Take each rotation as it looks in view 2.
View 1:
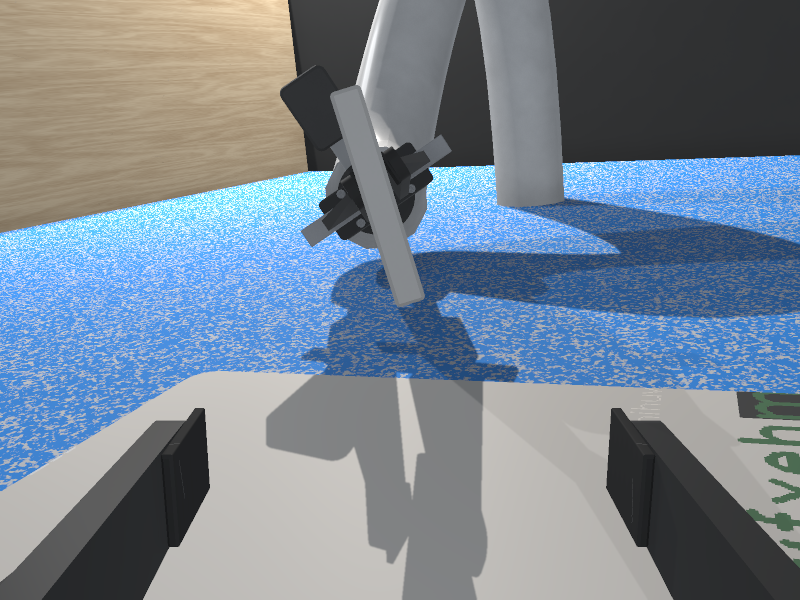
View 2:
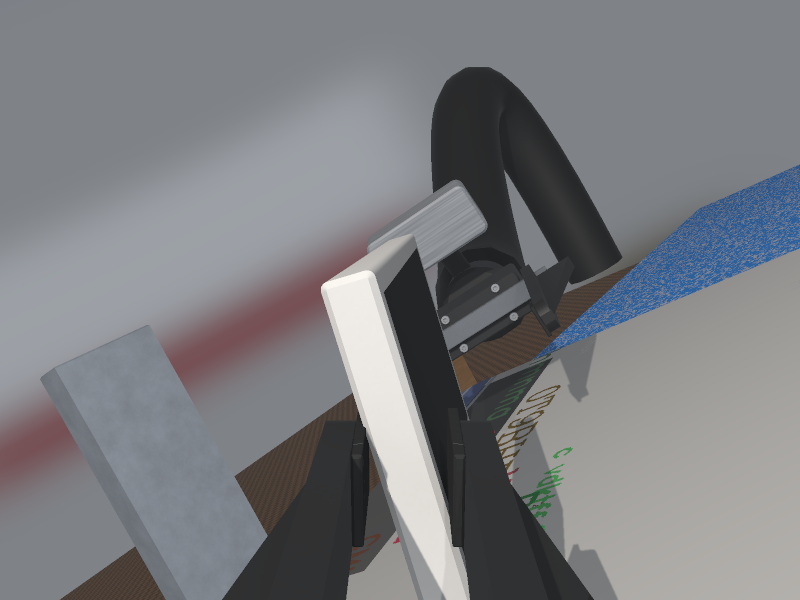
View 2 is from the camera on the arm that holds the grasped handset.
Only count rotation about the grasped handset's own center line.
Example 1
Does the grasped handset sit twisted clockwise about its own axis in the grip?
no

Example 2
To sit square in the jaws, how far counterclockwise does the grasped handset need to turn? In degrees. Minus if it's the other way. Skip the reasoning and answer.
-17
